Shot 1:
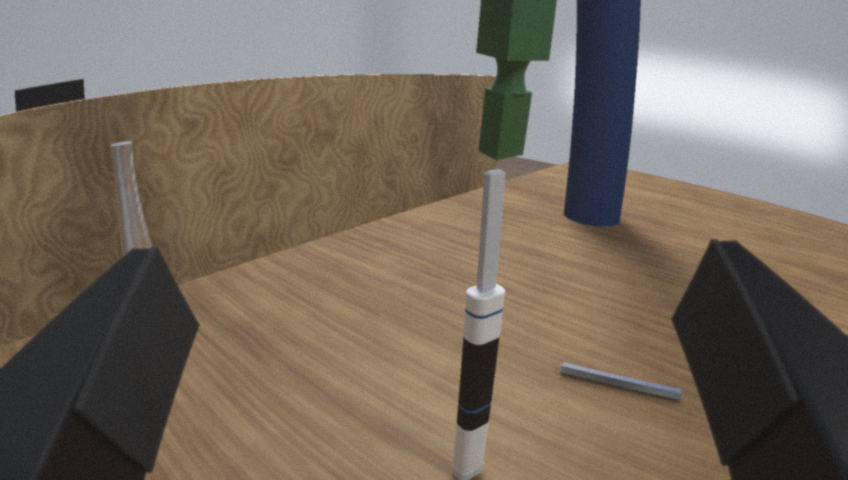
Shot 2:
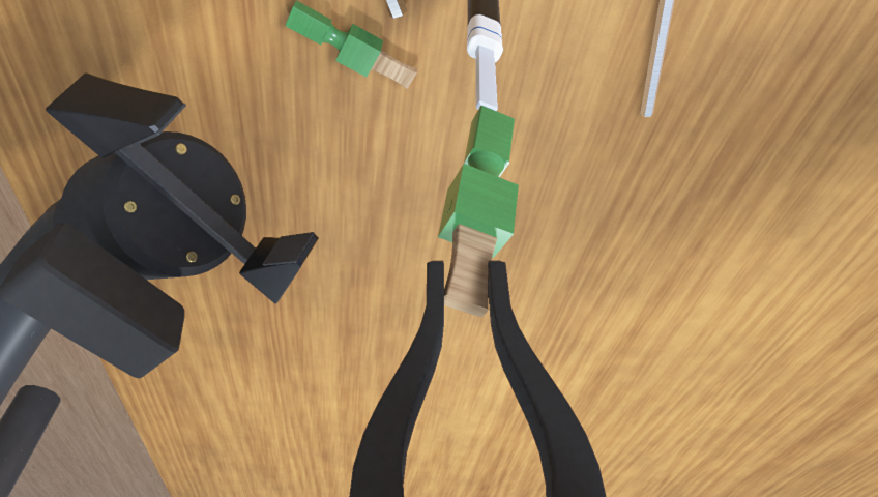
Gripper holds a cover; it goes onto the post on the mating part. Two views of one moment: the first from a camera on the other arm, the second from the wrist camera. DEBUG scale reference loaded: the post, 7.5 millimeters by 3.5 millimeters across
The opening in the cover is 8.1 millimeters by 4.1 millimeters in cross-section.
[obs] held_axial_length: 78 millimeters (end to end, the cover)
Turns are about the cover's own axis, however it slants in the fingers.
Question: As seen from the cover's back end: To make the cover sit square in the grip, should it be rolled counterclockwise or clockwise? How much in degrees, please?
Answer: counterclockwise, 20.8°
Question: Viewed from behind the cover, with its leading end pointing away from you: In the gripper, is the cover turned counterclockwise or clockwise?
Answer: clockwise
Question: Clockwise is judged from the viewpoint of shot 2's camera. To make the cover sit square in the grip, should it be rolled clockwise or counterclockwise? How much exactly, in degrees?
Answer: counterclockwise, 20.8°
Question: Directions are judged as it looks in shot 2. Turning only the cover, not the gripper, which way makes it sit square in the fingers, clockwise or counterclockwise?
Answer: counterclockwise
